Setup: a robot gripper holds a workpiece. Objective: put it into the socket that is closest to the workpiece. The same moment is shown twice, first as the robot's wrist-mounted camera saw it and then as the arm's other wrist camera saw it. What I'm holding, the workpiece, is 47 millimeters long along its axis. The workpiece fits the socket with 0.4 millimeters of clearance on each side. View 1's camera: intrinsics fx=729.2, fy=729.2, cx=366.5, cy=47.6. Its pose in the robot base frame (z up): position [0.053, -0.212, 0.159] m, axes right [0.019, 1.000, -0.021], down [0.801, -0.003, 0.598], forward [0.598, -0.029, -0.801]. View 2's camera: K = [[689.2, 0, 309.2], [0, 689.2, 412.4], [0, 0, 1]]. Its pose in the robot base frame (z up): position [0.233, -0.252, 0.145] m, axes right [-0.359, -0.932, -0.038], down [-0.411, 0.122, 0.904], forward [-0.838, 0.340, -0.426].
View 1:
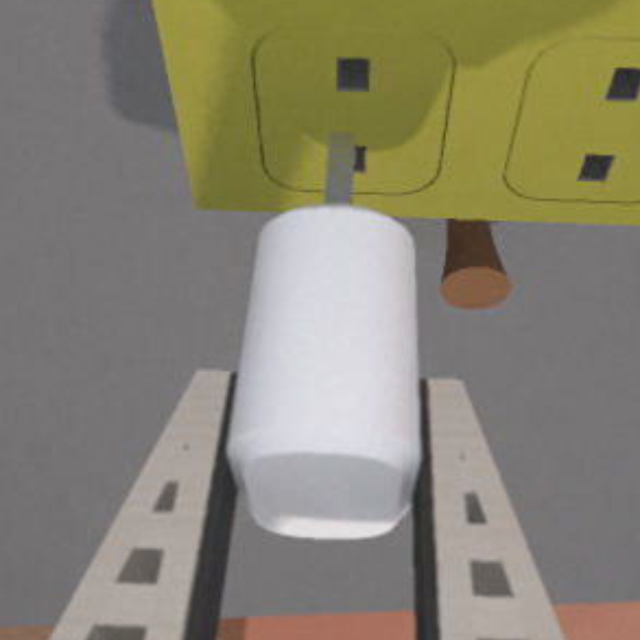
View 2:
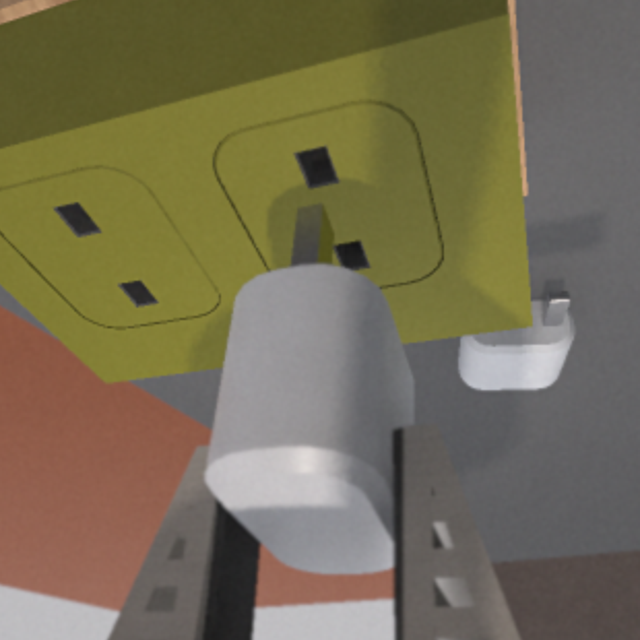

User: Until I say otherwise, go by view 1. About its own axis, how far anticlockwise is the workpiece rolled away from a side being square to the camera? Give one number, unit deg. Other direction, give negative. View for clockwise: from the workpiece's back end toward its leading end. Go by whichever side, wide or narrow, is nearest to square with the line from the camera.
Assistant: 2
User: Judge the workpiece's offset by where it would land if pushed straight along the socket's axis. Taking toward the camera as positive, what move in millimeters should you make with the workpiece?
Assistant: 1.6 mm
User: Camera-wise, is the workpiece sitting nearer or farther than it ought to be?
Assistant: farther
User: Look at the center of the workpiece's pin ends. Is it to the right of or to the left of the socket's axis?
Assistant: Left
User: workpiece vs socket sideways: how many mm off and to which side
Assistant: 1.1 mm, left
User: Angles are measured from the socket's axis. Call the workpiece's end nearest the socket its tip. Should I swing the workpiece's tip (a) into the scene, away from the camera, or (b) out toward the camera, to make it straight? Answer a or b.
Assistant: a
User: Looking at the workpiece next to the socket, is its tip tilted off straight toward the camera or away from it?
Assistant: Its tip is tilted off toward the camera.
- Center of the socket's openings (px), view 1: x=352, y=119
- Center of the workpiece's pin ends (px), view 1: x=342, y=184
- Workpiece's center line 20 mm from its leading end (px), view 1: x=335, y=295
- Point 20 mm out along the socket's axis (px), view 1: x=347, y=210
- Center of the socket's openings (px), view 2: x=335, y=215
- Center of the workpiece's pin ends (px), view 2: x=336, y=267
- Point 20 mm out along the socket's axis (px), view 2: x=330, y=304
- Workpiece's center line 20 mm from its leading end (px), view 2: x=329, y=365
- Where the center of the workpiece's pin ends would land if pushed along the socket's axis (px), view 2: x=339, y=208
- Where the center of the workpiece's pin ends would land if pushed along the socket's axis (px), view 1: x=345, y=125
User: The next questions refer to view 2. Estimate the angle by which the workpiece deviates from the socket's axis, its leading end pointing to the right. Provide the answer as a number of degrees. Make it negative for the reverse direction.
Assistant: 1
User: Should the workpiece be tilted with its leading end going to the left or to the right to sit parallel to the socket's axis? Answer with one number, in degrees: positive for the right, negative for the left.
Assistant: -1
